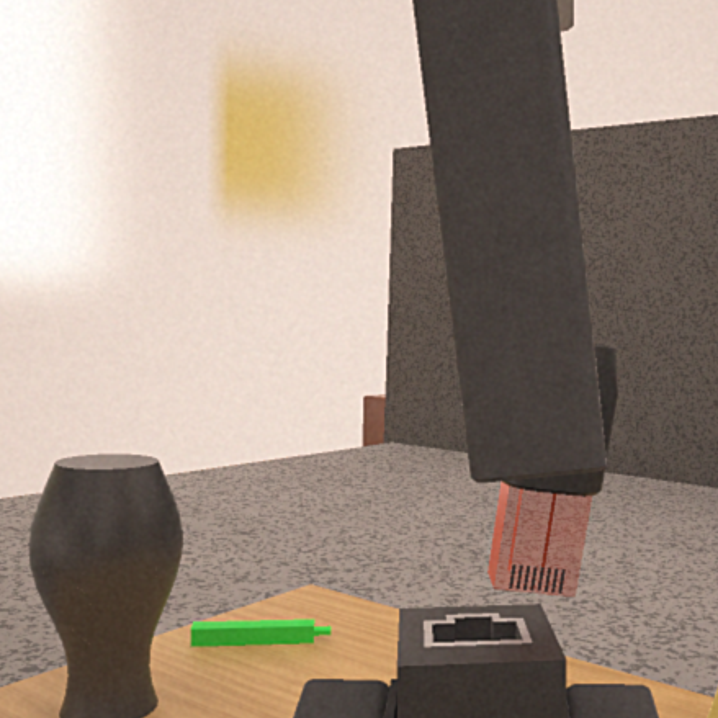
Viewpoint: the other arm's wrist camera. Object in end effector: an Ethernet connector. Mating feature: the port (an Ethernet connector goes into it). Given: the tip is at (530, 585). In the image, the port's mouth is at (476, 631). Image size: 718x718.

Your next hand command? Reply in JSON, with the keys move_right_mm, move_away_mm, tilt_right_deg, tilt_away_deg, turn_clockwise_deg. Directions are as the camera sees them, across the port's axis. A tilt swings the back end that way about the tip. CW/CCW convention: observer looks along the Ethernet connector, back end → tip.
{"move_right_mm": -7.6, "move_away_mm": -3.8, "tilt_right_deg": -8, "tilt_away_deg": 2, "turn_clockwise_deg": 2}
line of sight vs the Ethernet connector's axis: 70°
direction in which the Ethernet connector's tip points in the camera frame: [-0.14, 0.98, 0.16]
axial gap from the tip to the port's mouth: 5.4 mm
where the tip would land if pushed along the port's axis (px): (530, 622)
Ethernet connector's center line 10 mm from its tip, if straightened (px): (530, 516)
